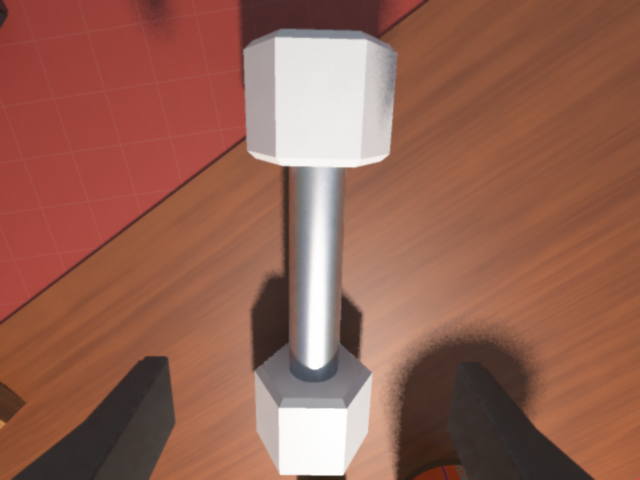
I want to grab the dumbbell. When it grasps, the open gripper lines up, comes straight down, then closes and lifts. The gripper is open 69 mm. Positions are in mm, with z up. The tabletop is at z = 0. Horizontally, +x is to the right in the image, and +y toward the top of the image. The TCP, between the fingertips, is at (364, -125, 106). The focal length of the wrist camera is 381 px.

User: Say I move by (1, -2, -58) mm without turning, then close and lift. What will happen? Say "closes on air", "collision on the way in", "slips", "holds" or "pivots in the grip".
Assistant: closes on air

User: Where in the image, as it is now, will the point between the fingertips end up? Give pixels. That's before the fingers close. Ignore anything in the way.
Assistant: (316, 295)

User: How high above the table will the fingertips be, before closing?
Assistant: 48 mm
